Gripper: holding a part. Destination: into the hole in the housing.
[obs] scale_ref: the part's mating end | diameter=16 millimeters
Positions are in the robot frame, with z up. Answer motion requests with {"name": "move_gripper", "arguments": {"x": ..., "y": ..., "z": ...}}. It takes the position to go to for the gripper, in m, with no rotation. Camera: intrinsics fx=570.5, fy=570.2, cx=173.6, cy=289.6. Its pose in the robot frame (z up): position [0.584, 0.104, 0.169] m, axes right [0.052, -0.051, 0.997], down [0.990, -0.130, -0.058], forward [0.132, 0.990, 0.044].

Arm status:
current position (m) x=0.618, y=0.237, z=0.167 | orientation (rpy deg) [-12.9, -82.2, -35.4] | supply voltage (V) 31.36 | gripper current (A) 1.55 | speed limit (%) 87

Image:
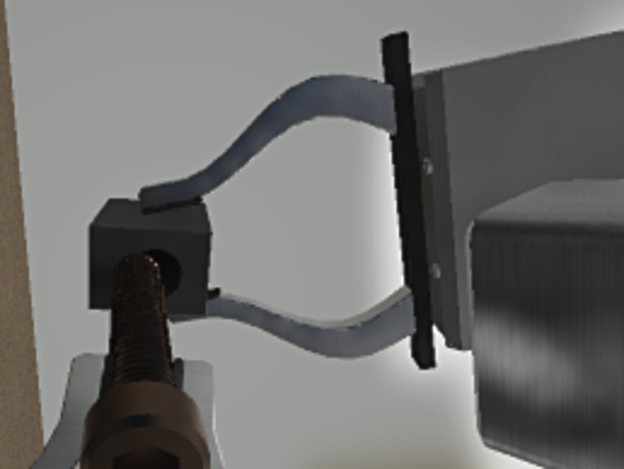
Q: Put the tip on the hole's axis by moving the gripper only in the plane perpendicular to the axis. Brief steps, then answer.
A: Now at x=0.618, y=0.237, z=0.167
Move by x=0.001, y=0.000, z=0.006
x: 0.618 + 0.001 = 0.619
y: 0.237 + 0.000 = 0.237
z: 0.167 + 0.006 = 0.173
Answer: {"name": "move_gripper", "arguments": {"x": 0.619, "y": 0.237, "z": 0.173}}
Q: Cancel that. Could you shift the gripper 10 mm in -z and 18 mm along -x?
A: {"name": "move_gripper", "arguments": {"x": 0.600, "y": 0.237, "z": 0.157}}
